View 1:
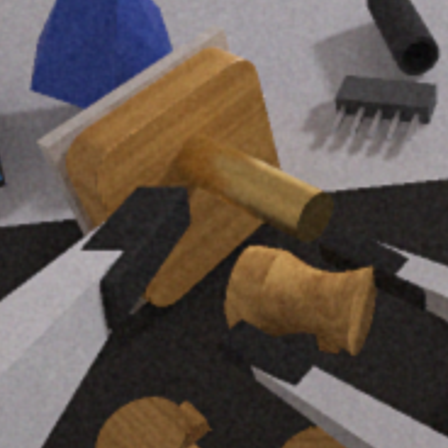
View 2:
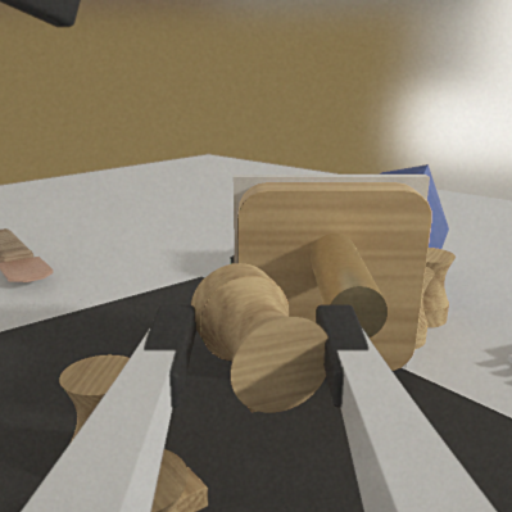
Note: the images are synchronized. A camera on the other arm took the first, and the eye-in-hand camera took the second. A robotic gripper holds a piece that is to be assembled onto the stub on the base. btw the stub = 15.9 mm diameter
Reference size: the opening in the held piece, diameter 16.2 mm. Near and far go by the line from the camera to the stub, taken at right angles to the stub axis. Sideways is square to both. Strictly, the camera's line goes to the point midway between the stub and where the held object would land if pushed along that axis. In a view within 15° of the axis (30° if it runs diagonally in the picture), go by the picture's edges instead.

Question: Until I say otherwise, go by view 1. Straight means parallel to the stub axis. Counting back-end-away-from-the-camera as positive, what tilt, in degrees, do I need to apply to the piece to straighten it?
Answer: -11.7 degrees
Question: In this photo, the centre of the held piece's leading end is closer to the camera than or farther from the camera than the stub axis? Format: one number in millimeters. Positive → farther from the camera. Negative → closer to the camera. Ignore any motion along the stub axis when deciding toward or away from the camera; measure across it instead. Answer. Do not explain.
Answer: -20
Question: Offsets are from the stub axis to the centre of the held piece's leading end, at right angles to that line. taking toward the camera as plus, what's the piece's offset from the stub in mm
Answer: +20 mm
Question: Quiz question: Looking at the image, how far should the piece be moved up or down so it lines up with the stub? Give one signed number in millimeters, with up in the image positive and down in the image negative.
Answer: +26 mm
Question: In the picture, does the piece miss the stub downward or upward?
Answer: It misses downward in the picture.
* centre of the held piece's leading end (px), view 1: (245, 288)
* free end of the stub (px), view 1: (315, 217)
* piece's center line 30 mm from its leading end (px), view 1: (356, 309)
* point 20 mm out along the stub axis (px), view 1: (370, 244)
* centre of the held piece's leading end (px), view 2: (233, 305)
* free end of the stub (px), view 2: (357, 314)
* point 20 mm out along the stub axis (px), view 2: (372, 349)
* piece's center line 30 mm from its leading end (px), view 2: (279, 362)
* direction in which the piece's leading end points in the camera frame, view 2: [-0.34, -0.40, 0.85]
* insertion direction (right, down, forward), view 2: [0.00, -0.40, 0.92]
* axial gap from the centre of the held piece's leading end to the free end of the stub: 5 mm
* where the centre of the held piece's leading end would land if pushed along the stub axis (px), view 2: (234, 298)
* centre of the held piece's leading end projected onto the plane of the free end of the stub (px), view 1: (232, 281)
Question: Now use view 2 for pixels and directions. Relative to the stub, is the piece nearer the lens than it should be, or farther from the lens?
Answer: Nearer
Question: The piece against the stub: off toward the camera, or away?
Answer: toward the camera
